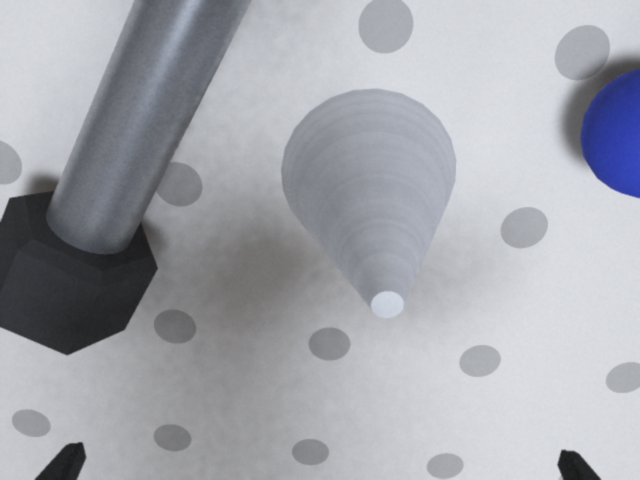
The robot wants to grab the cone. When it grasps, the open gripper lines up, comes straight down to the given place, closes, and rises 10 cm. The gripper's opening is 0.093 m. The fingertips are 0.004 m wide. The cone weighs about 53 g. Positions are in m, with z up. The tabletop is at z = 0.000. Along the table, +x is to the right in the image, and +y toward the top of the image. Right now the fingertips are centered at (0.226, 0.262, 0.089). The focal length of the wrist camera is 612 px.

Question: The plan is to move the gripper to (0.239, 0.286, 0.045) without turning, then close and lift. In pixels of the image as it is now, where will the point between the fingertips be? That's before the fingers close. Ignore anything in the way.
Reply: (379, 239)

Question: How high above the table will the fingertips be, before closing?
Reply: 0.045 m

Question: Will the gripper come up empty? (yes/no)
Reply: no
